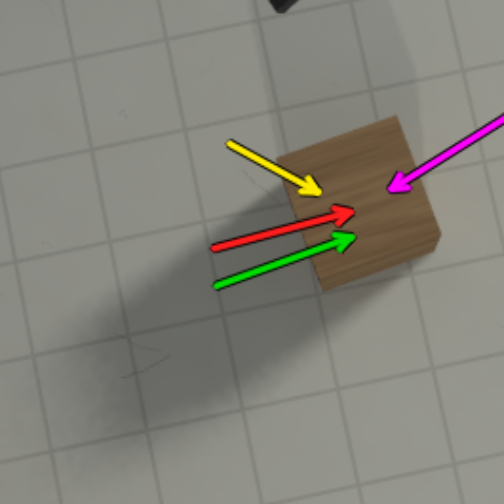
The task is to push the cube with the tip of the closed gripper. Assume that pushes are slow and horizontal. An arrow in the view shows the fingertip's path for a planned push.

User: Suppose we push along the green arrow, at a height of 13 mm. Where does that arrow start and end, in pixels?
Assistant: From [216, 285] to [351, 237]

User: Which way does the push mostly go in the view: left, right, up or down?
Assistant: right

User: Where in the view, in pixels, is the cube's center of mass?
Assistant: [358, 206]

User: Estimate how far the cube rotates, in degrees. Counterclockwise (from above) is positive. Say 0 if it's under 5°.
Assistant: 15
